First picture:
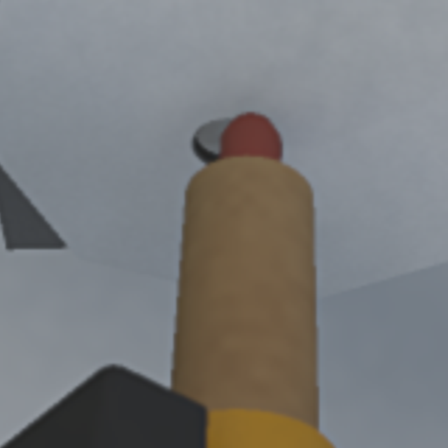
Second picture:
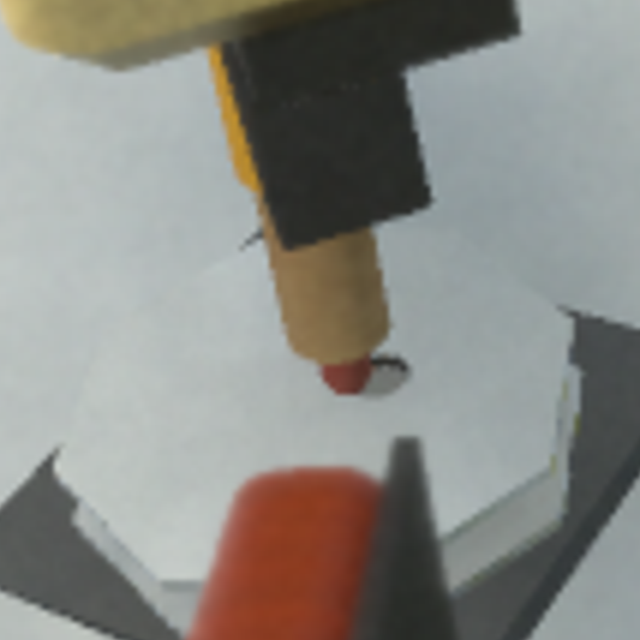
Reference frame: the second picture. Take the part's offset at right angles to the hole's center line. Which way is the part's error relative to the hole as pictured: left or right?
Left

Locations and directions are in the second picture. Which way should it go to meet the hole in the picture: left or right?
Right

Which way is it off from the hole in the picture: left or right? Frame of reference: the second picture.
Left

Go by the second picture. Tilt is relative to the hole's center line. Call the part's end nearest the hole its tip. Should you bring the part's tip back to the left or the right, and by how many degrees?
The right, 2.8°

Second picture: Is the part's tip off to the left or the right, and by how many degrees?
The left, 2.8°
